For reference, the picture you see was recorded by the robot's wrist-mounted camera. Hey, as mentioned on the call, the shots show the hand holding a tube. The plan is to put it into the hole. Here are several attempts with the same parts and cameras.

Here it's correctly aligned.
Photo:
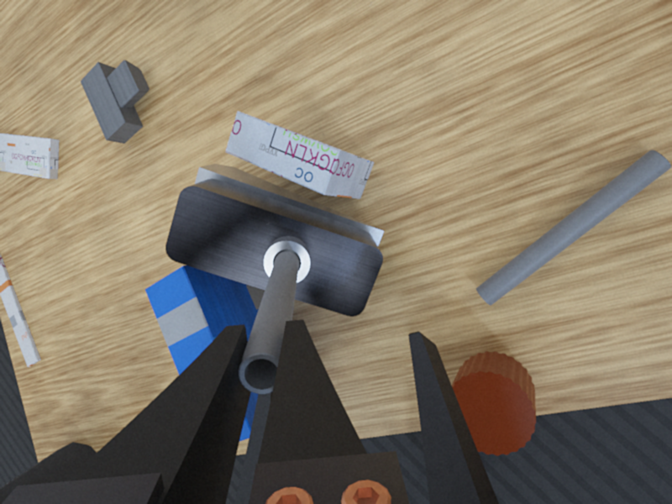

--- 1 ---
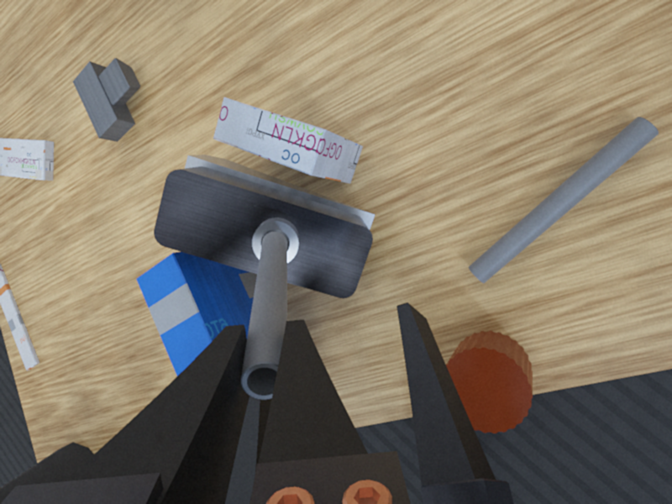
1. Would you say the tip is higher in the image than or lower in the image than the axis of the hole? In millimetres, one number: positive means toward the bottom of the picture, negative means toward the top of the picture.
-0.6
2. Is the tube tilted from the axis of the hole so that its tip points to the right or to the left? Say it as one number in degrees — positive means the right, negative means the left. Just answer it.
-3.5
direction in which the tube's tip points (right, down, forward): [-0.11, -0.37, 0.92]

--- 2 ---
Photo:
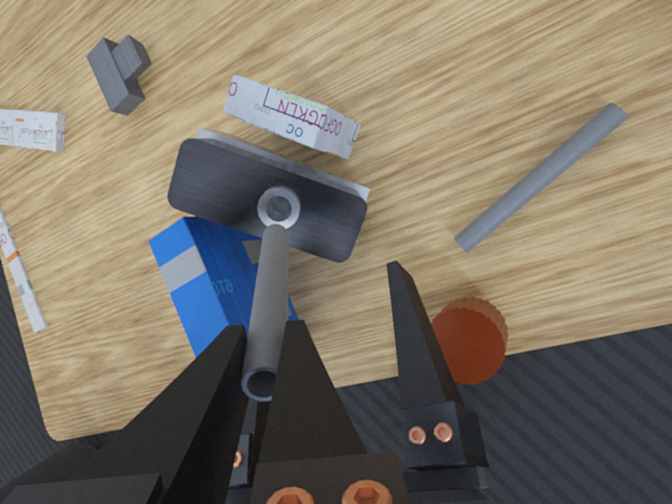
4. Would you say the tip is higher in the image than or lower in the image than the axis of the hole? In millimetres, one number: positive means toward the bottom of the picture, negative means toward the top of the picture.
7.1
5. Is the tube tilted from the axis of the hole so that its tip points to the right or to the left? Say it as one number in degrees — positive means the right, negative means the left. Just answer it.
-2.9
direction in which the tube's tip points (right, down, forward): [-0.10, -0.41, 0.91]

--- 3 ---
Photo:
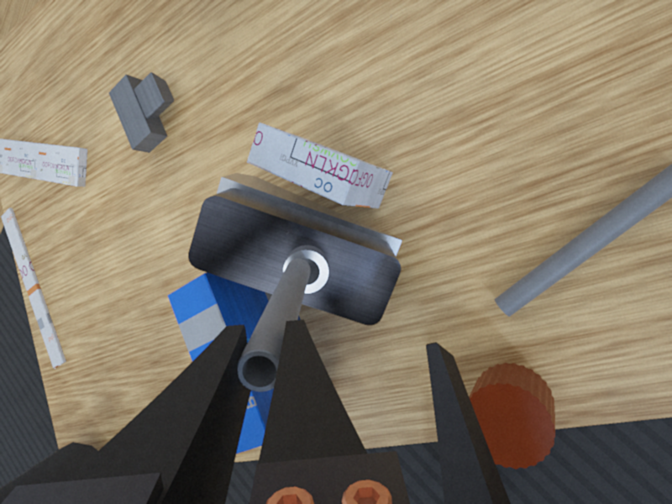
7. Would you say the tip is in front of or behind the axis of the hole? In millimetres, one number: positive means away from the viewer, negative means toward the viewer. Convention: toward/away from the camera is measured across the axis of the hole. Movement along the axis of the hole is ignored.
-0.5
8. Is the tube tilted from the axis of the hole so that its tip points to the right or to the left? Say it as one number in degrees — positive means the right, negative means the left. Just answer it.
1.4
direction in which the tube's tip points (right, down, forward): [0.01, -0.21, 0.98]

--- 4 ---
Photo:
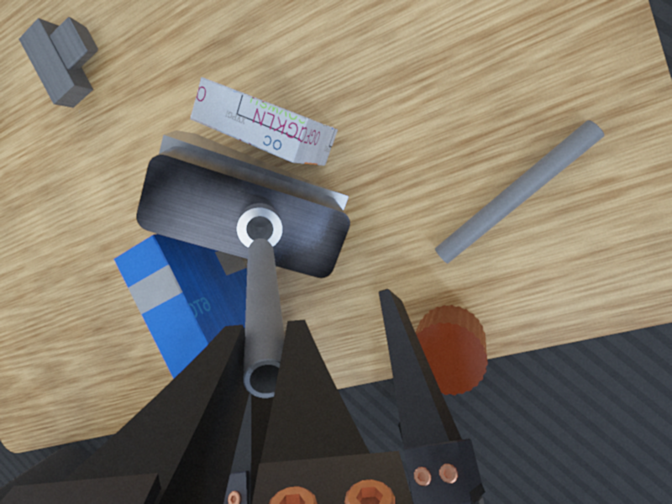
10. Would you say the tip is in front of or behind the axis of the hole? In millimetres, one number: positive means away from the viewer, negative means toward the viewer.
5.2
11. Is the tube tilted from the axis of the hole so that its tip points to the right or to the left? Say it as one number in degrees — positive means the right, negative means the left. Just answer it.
-1.0
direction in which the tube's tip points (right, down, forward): [-0.18, -0.33, 0.93]
